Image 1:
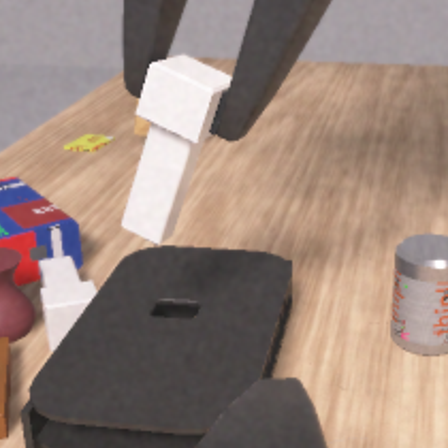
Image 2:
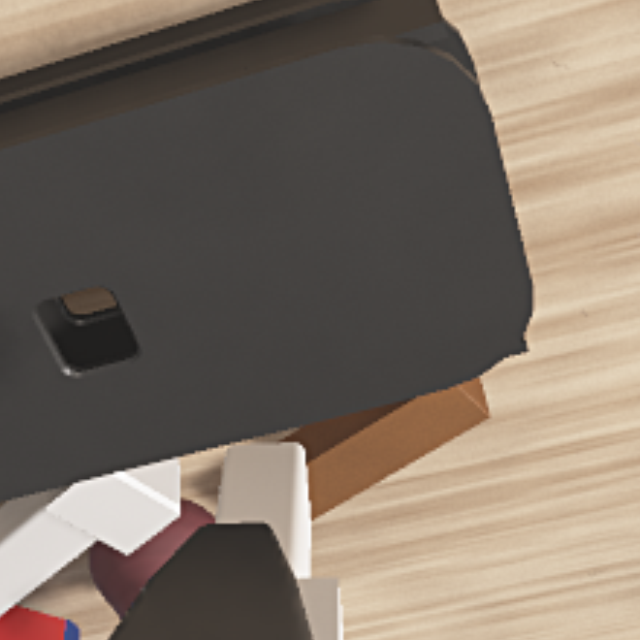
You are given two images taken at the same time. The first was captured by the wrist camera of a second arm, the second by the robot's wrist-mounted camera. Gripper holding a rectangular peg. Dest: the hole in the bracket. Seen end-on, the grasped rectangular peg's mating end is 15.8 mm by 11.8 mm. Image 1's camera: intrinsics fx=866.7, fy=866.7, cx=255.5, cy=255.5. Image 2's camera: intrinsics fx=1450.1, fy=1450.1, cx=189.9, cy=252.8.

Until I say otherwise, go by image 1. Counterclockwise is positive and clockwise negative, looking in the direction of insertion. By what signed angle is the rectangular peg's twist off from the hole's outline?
-12°
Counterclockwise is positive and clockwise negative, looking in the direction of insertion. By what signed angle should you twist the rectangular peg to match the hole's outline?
+12°
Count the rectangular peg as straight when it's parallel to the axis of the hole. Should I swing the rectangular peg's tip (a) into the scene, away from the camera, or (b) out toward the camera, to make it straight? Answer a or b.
b
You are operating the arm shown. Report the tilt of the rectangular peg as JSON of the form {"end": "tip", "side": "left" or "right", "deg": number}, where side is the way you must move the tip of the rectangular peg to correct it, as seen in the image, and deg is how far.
{"end": "tip", "side": "right", "deg": 19}
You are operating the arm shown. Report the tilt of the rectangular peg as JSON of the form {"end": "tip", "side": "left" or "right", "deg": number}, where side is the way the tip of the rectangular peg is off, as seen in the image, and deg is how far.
{"end": "tip", "side": "left", "deg": 19}
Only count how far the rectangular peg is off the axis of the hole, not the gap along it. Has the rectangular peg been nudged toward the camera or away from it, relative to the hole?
Toward it
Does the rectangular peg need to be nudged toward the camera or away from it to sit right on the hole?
Away from it
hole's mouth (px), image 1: (175, 308)
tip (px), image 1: (146, 232)
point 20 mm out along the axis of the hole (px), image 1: (173, 262)
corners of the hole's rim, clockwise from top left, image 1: (158, 298), (201, 301), (193, 318), (148, 315)
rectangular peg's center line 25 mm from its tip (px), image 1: (166, 168)
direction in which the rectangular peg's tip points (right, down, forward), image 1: [-0.32, 0.84, 0.44]
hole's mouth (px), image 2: (87, 333)
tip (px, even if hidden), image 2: (268, 487)
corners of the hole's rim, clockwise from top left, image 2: (31, 306), (106, 286), (141, 358), (69, 377)
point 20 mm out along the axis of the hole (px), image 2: (84, 413)
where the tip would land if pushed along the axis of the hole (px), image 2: (250, 289)
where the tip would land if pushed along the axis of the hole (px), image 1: (154, 347)
